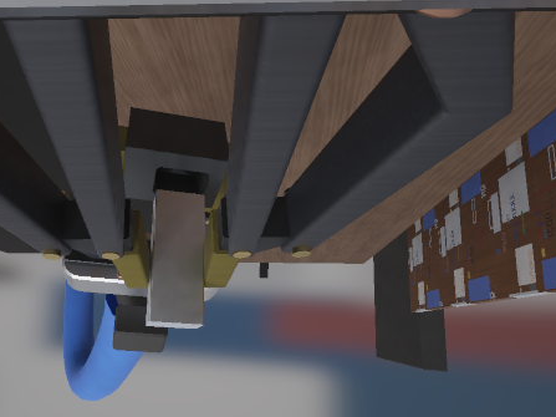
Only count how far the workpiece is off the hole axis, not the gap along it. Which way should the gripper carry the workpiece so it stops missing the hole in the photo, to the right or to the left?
It should carry it to the right.

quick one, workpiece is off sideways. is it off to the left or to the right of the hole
to the left

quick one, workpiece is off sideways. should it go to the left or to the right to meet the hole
to the right

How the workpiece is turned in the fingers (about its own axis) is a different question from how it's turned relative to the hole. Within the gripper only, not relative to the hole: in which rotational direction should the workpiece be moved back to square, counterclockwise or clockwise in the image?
Counterclockwise

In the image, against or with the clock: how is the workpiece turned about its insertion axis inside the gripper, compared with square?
with the clock

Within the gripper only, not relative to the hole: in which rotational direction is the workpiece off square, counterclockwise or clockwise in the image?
Clockwise

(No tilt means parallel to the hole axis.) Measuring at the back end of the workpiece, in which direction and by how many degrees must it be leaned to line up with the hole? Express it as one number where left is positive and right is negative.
-2.6°

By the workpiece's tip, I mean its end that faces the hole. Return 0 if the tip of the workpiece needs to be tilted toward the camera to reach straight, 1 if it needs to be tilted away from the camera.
1

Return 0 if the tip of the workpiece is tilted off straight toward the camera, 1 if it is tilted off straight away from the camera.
0

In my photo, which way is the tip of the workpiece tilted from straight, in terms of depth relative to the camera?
Toward the camera
